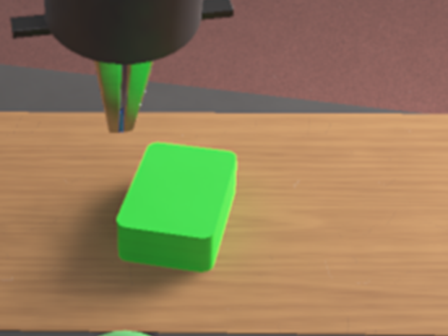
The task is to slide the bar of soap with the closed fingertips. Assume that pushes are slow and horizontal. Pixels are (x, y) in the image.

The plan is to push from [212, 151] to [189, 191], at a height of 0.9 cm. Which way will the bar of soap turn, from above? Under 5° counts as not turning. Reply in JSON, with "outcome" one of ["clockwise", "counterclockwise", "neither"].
{"outcome": "neither"}
